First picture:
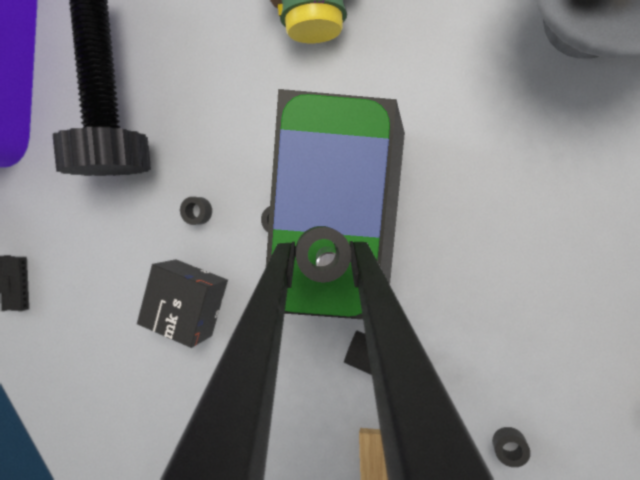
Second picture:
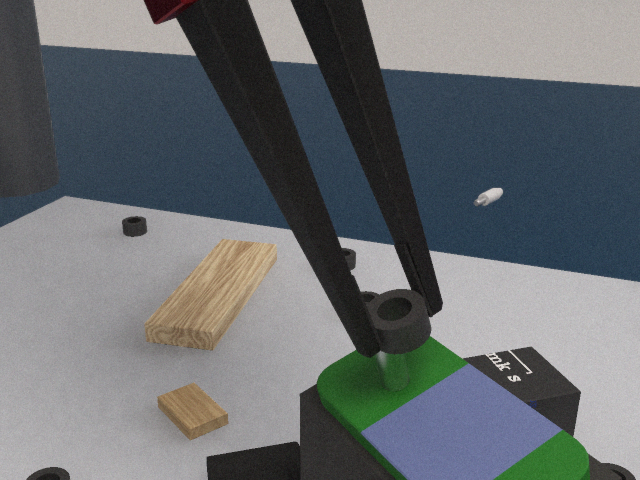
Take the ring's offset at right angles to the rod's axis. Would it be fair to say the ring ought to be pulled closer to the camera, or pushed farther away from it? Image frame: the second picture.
pushed
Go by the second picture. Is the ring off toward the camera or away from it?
toward
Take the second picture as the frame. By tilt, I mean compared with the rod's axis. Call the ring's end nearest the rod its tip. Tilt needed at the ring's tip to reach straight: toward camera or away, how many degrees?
Toward, 2.6°
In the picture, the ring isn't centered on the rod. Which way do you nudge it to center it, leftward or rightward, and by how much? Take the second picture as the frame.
Leftward, 5 mm
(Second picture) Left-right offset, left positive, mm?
-5 mm
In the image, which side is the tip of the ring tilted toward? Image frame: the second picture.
Right
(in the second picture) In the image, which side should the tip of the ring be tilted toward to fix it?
Left
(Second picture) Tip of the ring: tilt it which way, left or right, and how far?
3.2° to the left
